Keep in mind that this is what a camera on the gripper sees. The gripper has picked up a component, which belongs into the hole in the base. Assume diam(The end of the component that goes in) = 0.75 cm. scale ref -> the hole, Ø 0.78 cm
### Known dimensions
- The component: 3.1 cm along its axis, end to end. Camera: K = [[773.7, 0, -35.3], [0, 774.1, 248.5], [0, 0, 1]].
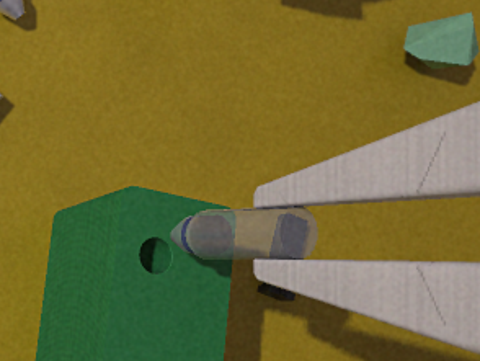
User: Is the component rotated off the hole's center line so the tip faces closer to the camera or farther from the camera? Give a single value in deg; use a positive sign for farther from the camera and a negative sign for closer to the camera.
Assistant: -8.2

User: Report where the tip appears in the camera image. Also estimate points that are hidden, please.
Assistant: (176, 235)

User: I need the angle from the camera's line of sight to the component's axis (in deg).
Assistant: 41.7

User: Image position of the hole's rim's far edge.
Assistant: (171, 252)

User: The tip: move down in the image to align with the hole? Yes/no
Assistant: Yes

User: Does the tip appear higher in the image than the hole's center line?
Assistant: Yes

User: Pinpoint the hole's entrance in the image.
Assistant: (156, 255)

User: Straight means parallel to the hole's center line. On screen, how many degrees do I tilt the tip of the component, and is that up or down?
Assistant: 6.7°, down

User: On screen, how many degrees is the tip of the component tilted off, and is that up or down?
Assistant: 6.7°, up

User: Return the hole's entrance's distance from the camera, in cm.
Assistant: 16.9 cm

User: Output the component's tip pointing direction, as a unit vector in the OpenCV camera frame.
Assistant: [-0.44, 0.00, 0.90]

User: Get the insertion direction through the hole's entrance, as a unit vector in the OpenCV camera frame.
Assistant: [-0.30, 0.09, 0.95]

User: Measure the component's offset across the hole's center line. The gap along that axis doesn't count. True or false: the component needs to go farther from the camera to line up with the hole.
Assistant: False

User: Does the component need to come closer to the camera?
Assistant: Yes.

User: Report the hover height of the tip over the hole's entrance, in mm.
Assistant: 5.9

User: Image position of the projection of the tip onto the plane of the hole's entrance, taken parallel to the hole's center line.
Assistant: (160, 238)
